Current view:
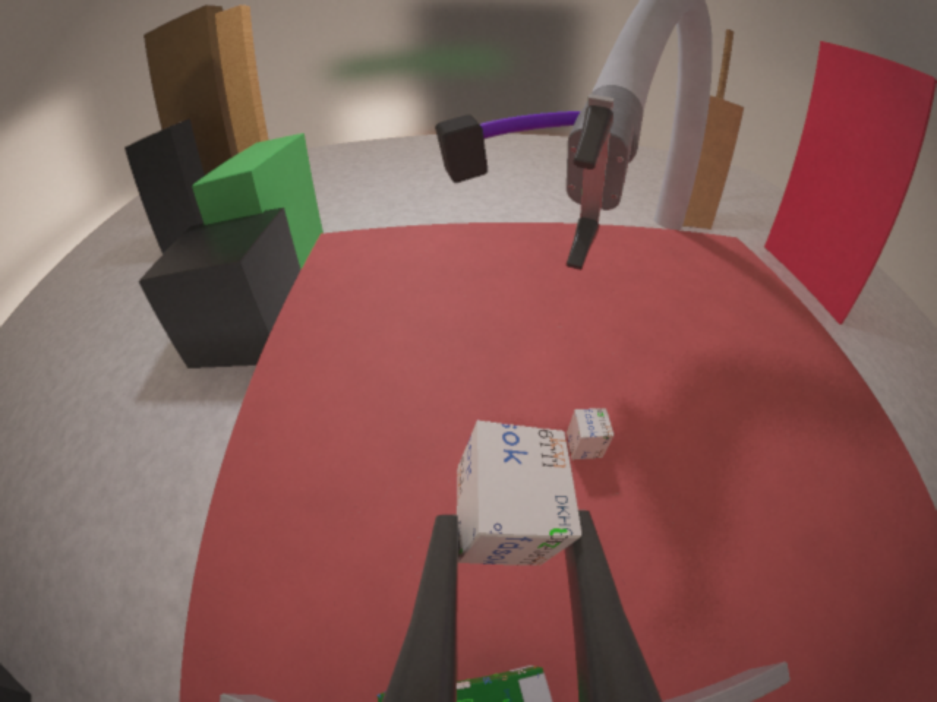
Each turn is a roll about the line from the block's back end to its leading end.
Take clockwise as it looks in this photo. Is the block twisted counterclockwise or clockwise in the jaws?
Clockwise
